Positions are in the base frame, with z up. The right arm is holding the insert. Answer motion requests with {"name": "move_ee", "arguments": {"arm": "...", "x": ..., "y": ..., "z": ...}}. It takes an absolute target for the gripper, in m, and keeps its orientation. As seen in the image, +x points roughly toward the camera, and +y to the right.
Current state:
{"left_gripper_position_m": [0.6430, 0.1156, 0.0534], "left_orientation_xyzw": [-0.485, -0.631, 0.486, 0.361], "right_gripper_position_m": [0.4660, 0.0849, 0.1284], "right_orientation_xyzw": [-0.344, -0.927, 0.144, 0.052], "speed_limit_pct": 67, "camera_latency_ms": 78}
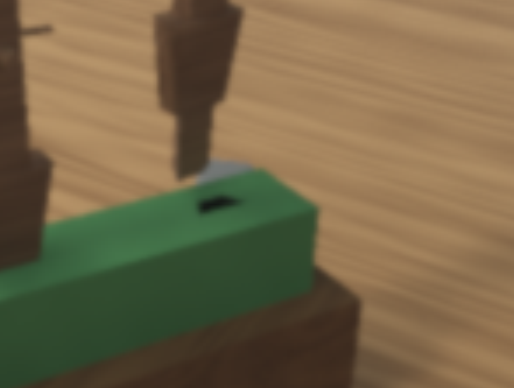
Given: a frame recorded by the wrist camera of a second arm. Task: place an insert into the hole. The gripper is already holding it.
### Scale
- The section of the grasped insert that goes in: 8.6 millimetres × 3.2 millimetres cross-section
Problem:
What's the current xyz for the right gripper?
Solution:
[0.4660, 0.0849, 0.1284]
